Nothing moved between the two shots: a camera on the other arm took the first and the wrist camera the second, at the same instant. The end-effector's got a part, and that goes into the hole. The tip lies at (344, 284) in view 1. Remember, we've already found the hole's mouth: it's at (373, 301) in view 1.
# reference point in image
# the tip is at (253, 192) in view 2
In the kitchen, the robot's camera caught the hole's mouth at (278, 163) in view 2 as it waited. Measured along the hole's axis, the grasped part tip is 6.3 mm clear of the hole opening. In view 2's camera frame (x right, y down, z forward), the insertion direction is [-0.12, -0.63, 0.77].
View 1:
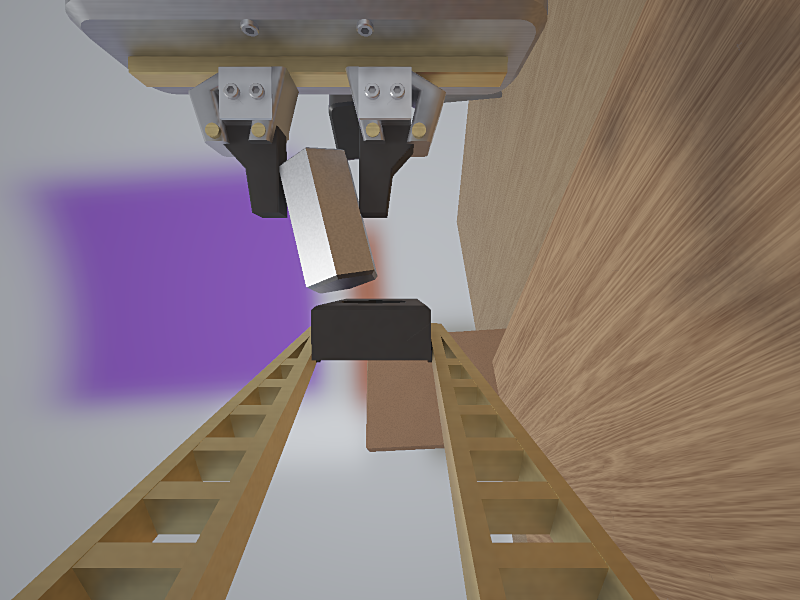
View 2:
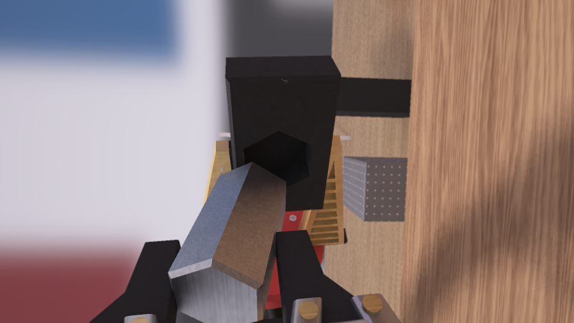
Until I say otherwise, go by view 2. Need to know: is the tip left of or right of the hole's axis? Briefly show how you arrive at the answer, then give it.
Tip at (253, 192), hole at (278, 163)
Gap along the axis ≈ 6.3 mm
Pushed straight in, it lands at (253, 180)
Its miss has a component of 26.9 px left
Scale that way ≈ 2.78 px/mm
Offset = 26.9 / 2.78 = 9.7 mm
So: Left
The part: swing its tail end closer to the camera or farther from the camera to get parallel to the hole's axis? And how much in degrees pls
Farther, 9°
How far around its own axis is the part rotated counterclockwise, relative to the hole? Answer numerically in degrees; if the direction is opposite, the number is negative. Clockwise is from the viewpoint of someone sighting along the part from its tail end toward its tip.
0
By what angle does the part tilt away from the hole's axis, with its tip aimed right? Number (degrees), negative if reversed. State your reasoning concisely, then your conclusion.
Tip at (253, 192)
30 mm back along its center line: (231, 255)
If it were straight, that would be at (258, 265)
The difference has a component of 25.6 px left
At about 3.57 px/mm, that's 25.6 / 3.57 = 7.2 mm
Its tail end leans asin(7.2 / 30) = 14° that way, so its tip points right
So: 14
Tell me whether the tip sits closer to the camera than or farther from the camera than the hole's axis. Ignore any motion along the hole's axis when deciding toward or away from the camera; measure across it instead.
Farther
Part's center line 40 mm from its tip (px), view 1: (318, 177)
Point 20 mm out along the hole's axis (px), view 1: (372, 247)
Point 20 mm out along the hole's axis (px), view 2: (284, 203)
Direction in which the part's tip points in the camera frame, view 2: [0.13, -0.52, 0.85]
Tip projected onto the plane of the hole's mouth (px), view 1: (345, 302)
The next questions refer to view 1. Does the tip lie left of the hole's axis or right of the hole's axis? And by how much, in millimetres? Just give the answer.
Left, 10.0 mm
